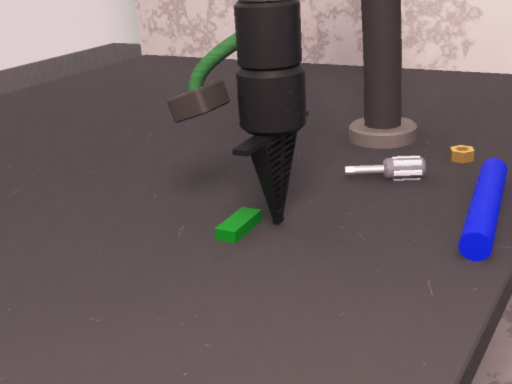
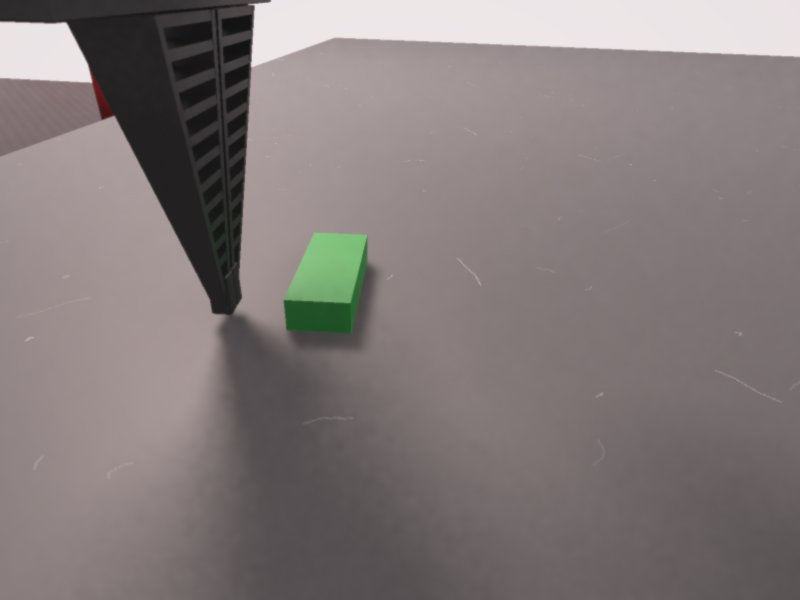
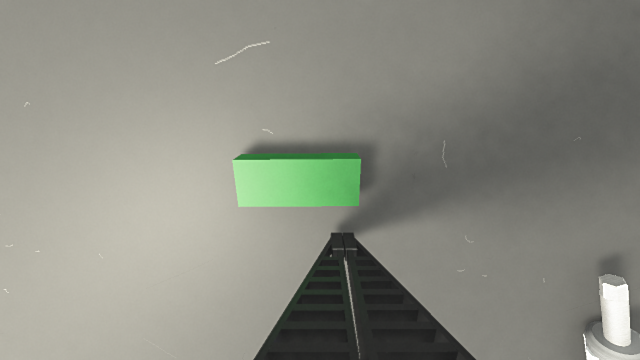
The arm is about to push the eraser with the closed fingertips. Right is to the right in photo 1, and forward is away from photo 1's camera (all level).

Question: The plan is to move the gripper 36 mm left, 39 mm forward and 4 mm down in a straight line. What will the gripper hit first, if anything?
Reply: The eraser
